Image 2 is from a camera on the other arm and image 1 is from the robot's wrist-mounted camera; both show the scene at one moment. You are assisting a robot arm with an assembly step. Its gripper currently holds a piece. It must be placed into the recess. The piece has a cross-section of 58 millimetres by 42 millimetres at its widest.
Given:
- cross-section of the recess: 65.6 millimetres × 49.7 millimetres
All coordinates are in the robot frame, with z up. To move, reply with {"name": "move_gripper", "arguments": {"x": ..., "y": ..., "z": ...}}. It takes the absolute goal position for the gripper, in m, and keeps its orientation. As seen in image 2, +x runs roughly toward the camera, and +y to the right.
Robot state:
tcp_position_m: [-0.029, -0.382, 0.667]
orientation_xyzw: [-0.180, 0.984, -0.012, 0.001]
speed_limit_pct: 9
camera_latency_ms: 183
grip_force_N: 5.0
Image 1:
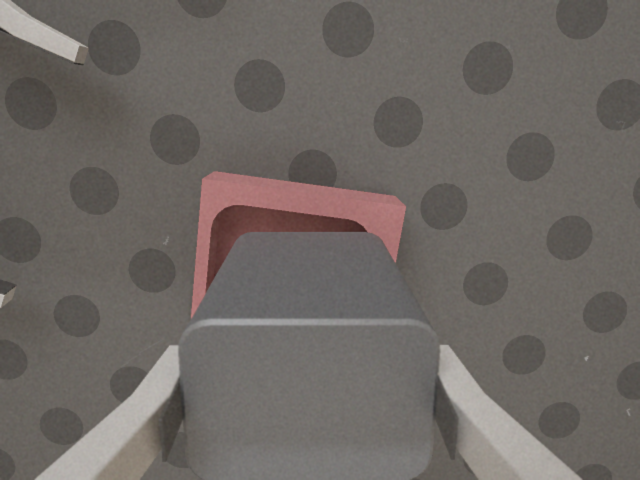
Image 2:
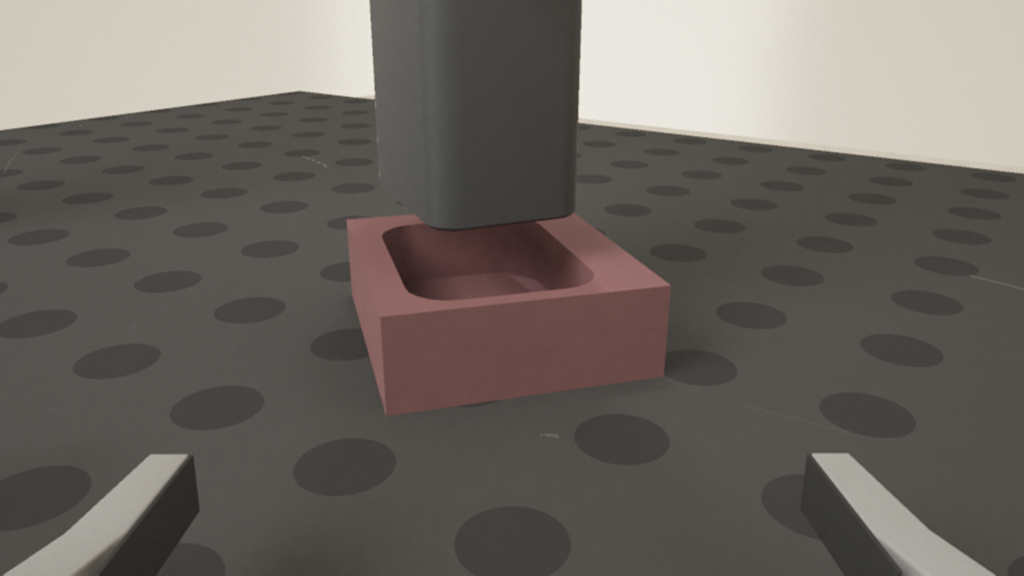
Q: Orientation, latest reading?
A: [-0.180, 0.984, -0.012, 0.001]
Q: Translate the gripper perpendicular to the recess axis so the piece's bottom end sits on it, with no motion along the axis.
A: {"name": "move_gripper", "arguments": {"x": -0.020, "y": -0.380, "z": 0.667}}
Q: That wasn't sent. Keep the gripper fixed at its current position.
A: {"name": "move_gripper", "arguments": {"x": -0.029, "y": -0.382, "z": 0.667}}
